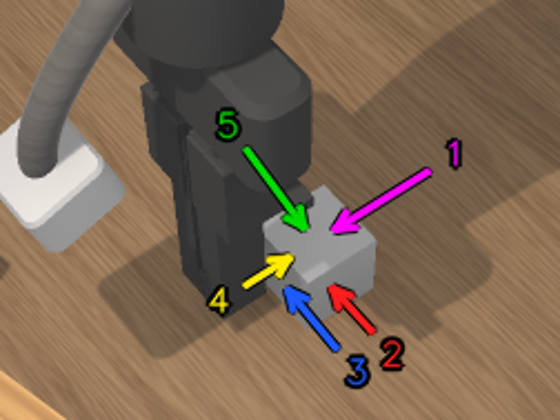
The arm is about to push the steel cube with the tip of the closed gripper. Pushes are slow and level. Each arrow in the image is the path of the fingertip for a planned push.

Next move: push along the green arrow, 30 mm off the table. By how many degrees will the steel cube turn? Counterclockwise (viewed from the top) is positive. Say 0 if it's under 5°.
0
